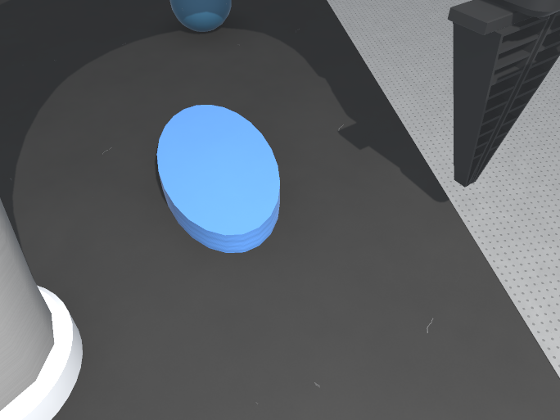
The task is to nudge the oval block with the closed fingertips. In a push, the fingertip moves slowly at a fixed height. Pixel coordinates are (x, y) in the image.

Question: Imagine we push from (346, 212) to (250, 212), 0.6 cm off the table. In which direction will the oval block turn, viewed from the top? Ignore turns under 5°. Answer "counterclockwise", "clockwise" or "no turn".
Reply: clockwise
